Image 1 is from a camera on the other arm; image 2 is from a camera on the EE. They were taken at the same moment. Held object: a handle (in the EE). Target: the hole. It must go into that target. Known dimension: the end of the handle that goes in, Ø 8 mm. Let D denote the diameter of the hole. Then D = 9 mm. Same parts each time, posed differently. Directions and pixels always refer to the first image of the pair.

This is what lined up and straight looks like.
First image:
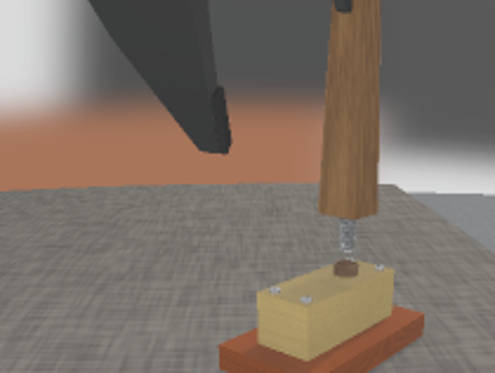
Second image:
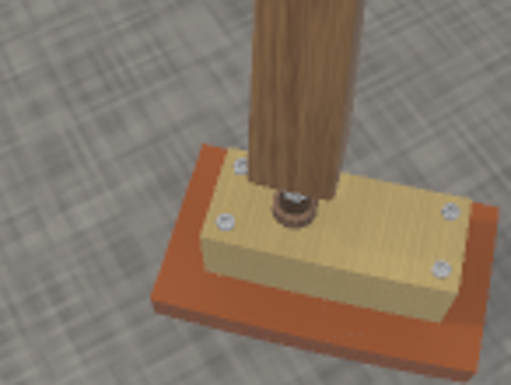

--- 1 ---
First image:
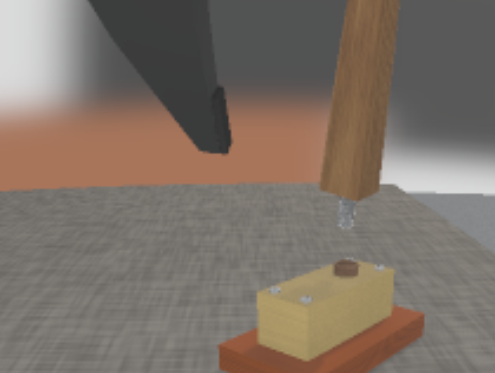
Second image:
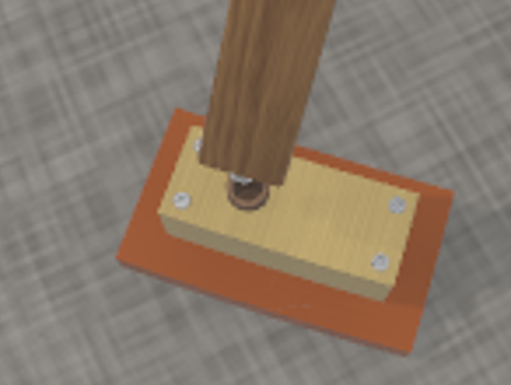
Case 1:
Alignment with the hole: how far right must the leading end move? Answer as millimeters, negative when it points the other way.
1.5

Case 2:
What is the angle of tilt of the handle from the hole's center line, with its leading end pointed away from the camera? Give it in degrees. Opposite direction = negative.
10

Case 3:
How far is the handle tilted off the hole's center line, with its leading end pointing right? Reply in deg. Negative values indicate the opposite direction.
-5
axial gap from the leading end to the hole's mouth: 18.7 mm

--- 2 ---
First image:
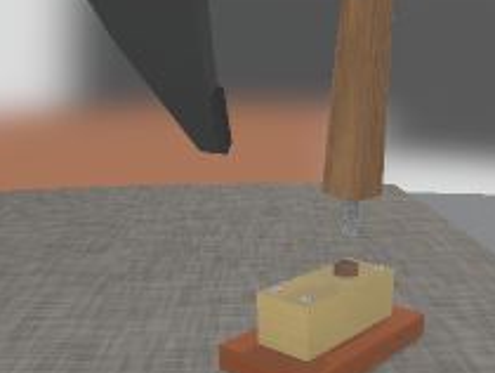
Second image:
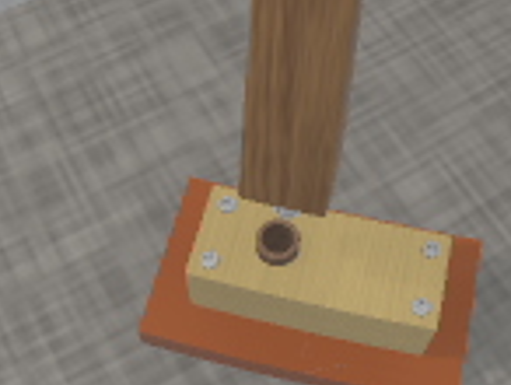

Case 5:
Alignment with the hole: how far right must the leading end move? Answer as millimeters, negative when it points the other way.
-0.7

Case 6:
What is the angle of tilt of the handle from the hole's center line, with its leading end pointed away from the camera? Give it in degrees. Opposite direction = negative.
2

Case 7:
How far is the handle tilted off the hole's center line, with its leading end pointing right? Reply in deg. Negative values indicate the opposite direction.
-2
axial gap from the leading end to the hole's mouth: 17.0 mm

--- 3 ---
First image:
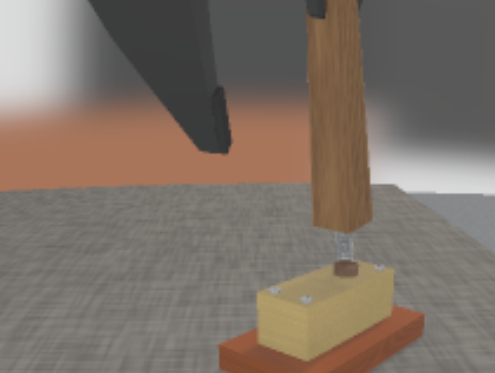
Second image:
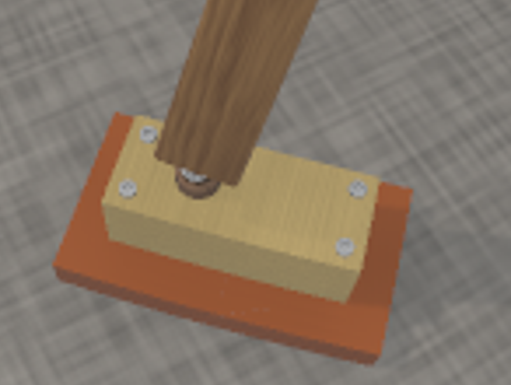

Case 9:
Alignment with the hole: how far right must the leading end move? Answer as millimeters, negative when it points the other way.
0.9

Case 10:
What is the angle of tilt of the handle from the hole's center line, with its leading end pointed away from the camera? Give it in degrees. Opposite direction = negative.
8

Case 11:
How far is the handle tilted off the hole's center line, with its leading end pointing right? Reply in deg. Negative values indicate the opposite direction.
5
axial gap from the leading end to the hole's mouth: 3.0 mm

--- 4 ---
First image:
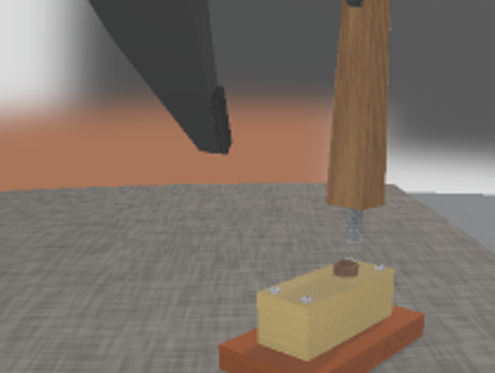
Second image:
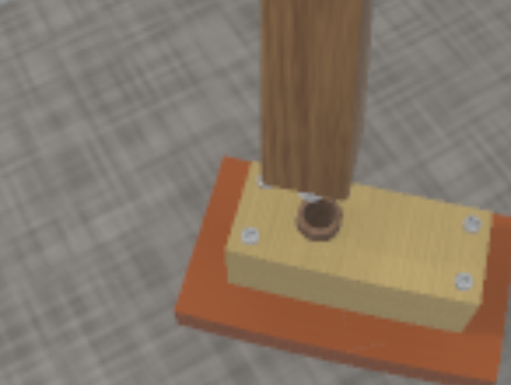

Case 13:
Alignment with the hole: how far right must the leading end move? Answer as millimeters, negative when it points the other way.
-3.0

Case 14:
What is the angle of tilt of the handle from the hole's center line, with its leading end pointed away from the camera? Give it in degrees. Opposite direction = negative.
-2

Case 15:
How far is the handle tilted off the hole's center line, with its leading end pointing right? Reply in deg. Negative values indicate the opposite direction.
-1
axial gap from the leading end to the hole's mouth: 10.8 mm
